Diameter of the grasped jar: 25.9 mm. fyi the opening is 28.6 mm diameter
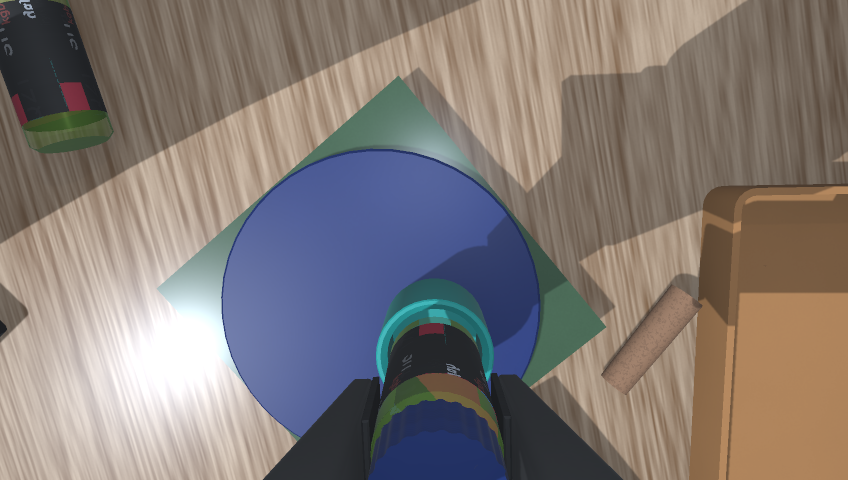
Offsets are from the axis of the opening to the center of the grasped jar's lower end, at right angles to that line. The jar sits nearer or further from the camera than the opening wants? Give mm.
Nearer, 0.8 mm.
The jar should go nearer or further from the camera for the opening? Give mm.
Further, 0.8 mm.
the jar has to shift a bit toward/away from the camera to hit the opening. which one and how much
away, 0.8 mm
